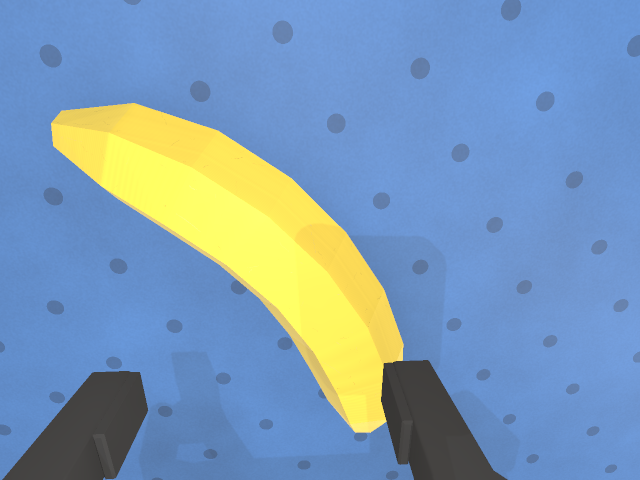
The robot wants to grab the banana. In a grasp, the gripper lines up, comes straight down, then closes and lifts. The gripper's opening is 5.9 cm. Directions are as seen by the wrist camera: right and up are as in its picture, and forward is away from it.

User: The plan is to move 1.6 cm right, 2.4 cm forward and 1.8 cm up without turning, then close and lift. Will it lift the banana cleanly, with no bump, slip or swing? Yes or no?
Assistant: Yes

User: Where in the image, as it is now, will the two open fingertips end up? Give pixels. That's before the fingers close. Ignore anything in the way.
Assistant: [232, 303] and [420, 297]

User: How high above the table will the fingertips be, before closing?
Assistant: 0.8 cm
